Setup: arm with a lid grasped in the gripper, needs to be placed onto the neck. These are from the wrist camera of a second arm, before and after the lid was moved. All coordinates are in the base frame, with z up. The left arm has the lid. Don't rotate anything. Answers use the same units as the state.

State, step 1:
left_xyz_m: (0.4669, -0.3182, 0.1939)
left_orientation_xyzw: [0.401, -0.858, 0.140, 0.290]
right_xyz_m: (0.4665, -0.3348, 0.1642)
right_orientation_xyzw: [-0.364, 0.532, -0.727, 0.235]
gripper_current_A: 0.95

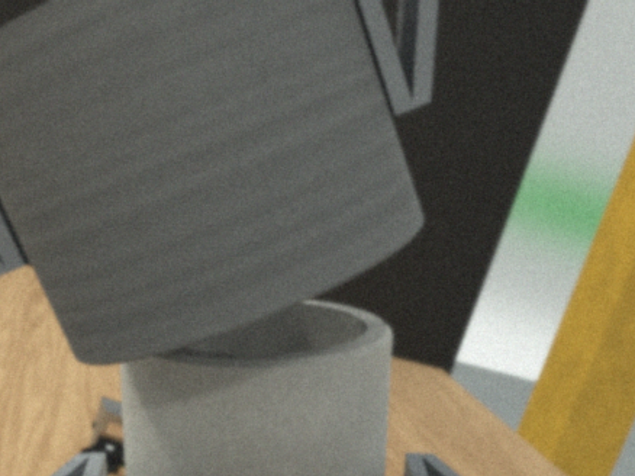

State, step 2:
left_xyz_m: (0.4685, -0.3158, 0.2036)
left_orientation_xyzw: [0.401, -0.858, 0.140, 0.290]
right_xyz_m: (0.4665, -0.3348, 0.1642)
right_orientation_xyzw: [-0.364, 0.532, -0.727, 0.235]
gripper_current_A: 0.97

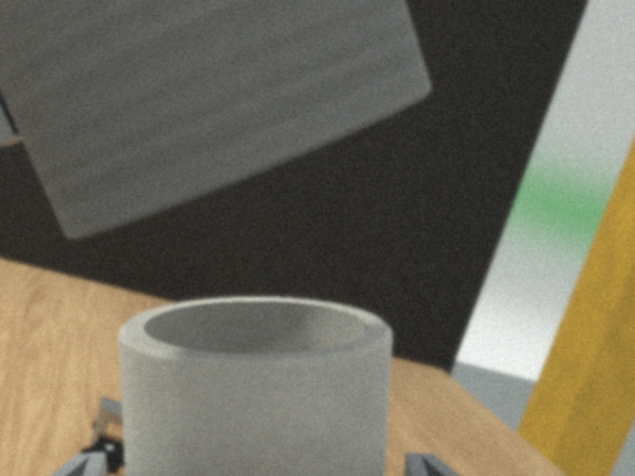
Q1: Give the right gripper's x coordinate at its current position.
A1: 0.4665
